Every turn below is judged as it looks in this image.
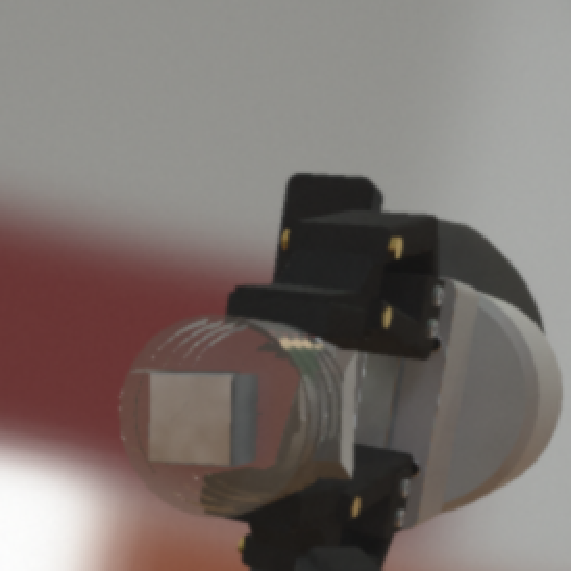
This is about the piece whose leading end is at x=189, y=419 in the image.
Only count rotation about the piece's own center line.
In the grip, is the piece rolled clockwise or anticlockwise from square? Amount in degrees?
7.0° anticlockwise
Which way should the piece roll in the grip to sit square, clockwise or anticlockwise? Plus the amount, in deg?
7.0° clockwise
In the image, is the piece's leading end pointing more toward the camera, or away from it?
toward
